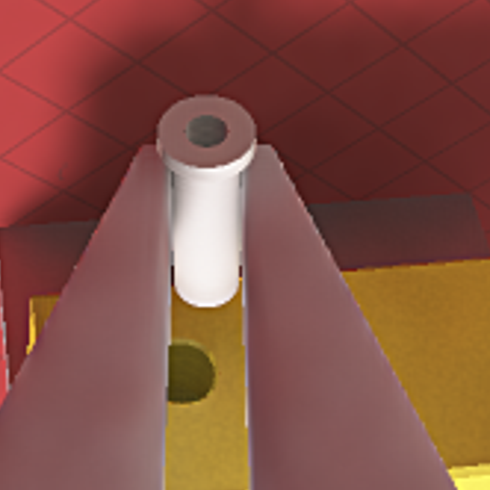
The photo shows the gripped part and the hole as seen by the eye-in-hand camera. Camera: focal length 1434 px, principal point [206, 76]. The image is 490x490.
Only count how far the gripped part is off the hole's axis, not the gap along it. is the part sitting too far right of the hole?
yes

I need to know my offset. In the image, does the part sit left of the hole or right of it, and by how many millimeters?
Right of it, 0.6 mm

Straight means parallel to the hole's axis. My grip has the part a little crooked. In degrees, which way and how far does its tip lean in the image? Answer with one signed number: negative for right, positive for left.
-7°

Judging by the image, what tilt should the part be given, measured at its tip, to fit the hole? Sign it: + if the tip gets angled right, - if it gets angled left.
-7°

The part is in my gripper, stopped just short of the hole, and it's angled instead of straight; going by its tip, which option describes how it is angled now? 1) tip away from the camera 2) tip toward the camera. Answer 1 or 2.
2

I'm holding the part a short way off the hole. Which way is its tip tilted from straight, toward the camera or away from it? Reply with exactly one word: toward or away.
toward

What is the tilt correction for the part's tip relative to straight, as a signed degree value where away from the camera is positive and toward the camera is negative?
+2°

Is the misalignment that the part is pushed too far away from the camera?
Yes

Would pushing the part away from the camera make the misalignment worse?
Yes

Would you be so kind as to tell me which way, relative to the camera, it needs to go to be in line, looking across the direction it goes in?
Toward the camera
